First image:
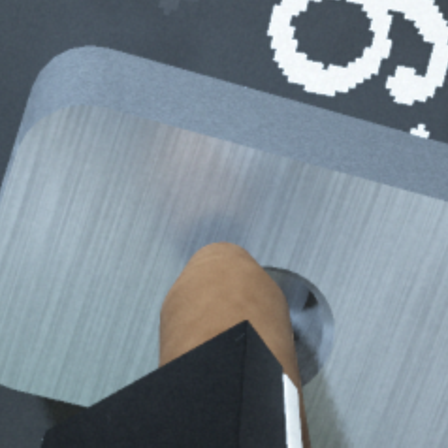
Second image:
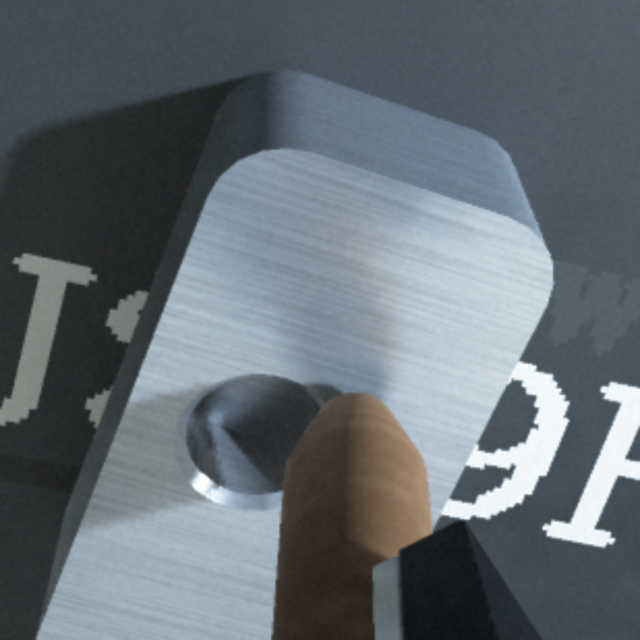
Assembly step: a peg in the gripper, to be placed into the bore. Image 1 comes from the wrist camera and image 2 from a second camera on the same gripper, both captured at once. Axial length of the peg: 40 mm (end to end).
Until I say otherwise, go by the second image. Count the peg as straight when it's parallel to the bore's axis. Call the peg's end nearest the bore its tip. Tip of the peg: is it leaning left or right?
Right.
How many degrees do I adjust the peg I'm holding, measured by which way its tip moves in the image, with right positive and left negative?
-3°
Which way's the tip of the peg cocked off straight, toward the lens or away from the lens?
Away
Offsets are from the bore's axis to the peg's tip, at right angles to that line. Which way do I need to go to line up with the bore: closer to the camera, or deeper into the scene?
Deeper into the scene.
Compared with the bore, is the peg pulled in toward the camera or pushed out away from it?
Pulled in
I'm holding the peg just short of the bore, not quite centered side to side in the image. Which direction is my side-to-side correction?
Leftward.
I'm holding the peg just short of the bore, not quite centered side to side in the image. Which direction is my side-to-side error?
Rightward.
